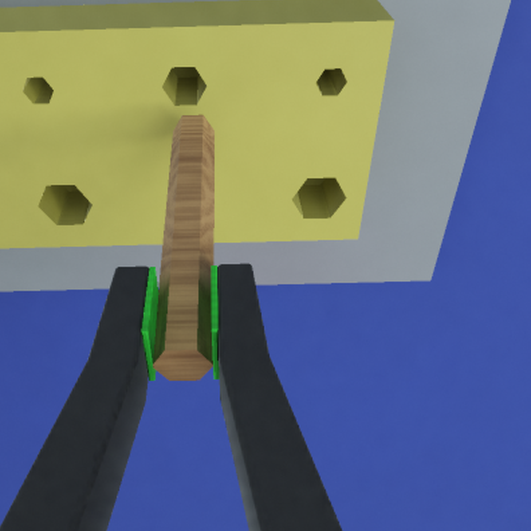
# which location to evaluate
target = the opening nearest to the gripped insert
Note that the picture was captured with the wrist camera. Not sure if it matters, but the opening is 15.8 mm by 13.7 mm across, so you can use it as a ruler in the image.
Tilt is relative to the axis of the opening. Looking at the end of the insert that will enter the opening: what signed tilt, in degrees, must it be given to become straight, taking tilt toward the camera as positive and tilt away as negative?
-7°
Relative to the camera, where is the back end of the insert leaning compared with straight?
Away from the camera
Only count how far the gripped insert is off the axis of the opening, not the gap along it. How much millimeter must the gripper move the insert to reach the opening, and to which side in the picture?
4.3 mm to the left
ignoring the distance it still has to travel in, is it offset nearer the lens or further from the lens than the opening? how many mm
further from the lens, 11.4 mm
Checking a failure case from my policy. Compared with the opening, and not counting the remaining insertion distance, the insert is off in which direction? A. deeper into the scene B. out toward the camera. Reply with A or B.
A
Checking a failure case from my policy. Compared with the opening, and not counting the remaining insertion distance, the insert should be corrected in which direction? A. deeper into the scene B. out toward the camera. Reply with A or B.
B
